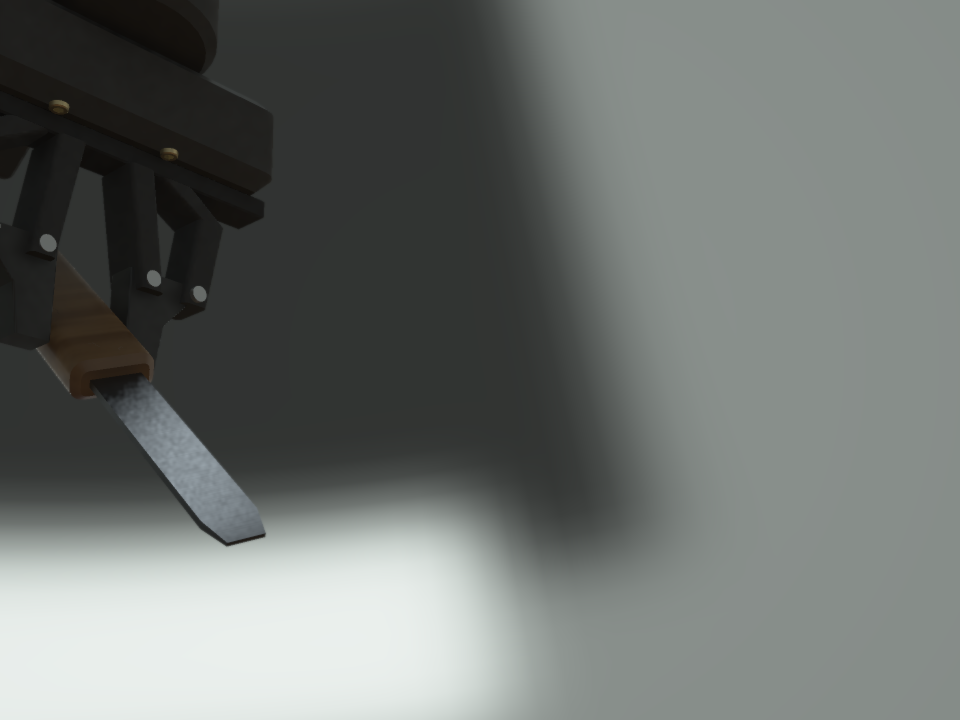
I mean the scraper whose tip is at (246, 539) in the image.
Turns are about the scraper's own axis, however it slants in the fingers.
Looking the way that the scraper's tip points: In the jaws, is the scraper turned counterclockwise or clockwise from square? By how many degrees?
Clockwise, 24°

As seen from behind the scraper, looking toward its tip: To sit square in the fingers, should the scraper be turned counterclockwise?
Yes

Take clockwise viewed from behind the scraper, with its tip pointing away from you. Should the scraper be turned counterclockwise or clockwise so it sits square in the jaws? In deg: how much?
Counterclockwise, 24°

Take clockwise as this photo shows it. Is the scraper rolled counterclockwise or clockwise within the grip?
Counterclockwise
